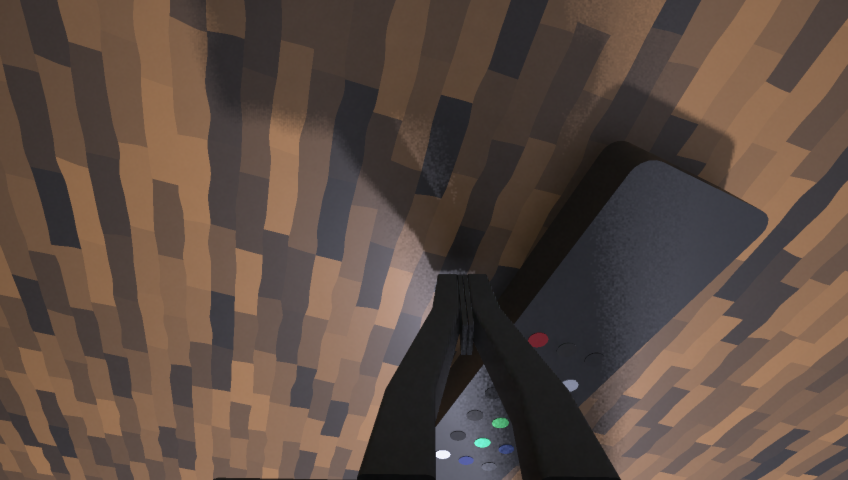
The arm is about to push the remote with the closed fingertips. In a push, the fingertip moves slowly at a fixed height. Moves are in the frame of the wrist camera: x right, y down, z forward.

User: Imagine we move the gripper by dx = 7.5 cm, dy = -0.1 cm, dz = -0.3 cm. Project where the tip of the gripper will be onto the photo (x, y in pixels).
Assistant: (675, 285)

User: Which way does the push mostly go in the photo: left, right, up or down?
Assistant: right

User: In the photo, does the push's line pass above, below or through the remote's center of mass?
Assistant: Above it

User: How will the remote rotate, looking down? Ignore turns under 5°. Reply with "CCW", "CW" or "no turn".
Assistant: CW

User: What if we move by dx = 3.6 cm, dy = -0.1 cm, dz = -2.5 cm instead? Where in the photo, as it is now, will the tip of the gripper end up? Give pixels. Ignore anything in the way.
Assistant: (598, 294)

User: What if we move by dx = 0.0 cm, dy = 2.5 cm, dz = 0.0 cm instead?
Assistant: (461, 358)

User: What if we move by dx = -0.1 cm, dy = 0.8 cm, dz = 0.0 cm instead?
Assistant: (458, 310)
